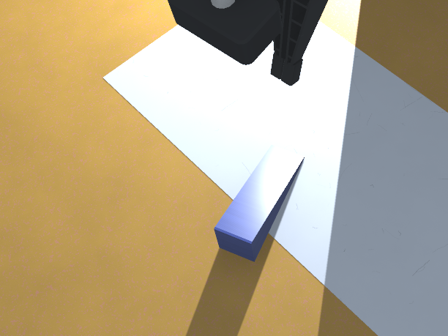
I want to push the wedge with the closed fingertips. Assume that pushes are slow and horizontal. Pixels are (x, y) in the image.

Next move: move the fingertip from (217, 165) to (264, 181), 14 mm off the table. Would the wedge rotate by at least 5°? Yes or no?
Yes
